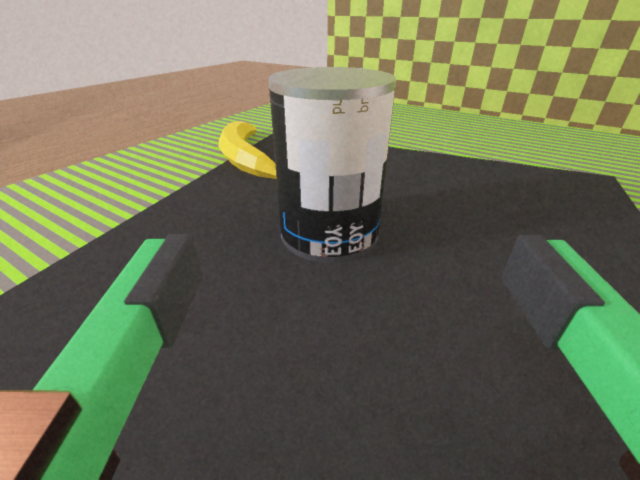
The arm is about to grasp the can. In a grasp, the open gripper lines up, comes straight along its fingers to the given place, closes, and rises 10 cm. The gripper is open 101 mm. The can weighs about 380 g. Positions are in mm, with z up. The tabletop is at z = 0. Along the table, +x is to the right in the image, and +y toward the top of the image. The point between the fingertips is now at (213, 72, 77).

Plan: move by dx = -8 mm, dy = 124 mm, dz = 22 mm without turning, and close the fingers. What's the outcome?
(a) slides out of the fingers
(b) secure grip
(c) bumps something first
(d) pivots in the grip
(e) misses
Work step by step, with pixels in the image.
Open fingertips: (239, 99) and (410, 98)
Their height above the table: 99 mm
Way in: clear.
The fingers overlap it by 31 mm from their tips.
Width at the pads: 72 mm
Once gripped, the pads press on it about 10° from head-on.
Weight: about 380 g
Center of mass: (330, 165)
The pads can hold that.
Answer: b
